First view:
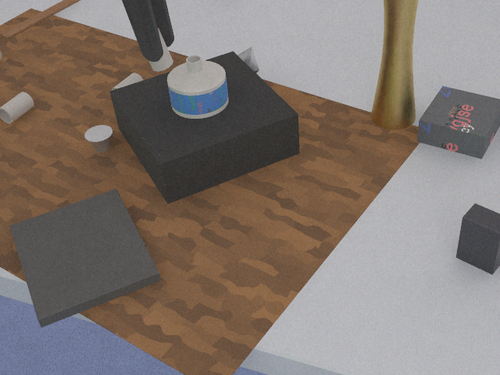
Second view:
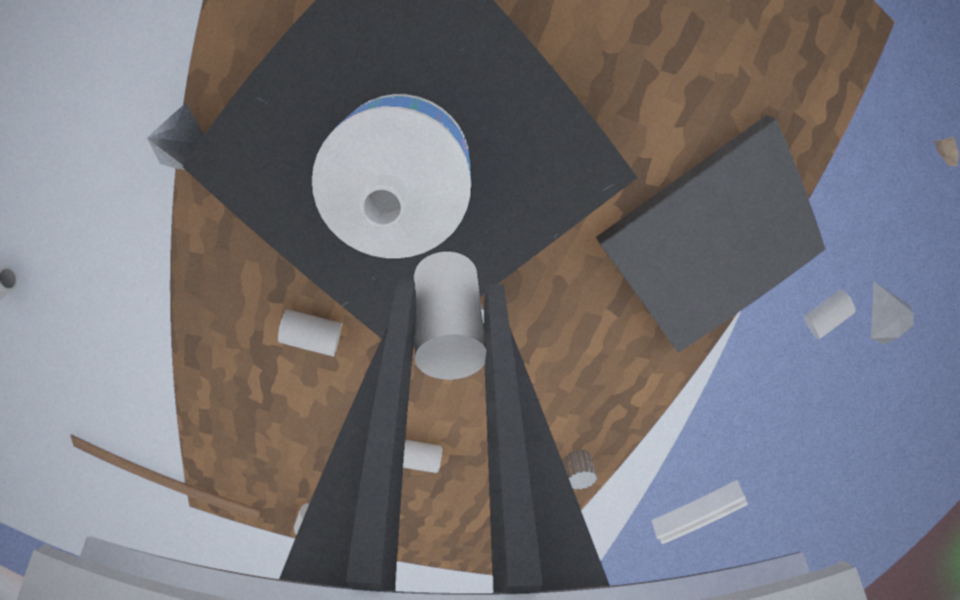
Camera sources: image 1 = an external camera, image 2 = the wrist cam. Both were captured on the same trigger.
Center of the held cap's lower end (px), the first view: (162,65)
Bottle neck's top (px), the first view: (193,59)
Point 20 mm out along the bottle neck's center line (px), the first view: (190,37)
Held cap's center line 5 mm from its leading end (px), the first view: (160,60)
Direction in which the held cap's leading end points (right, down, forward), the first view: [0.30, 0.72, 0.63]
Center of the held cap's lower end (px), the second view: (445,275)
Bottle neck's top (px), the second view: (382,207)
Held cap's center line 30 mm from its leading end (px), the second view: (451,356)
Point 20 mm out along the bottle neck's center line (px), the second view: (370,238)
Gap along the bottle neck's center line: 0.0029 m
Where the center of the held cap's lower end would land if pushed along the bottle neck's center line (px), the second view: (445,270)
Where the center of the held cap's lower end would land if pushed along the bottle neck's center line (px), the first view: (163,68)
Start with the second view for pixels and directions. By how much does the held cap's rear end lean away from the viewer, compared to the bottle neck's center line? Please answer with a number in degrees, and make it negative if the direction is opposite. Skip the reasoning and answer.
11.4
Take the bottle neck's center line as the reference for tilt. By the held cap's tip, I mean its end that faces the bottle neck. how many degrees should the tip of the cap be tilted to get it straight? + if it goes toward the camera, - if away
-11.4°
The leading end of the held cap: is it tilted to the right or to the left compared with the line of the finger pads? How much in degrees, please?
Left, 4.2°
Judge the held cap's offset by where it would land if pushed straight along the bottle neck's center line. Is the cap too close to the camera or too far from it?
Too far
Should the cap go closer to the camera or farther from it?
Closer
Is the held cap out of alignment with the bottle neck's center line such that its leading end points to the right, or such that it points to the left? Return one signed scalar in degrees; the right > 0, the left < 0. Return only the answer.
-6.2
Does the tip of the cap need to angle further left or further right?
Further right
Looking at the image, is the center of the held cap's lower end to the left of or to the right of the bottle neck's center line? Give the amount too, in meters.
Right, 0.0214 m
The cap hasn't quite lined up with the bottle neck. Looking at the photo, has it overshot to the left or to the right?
It has overshot to the right.
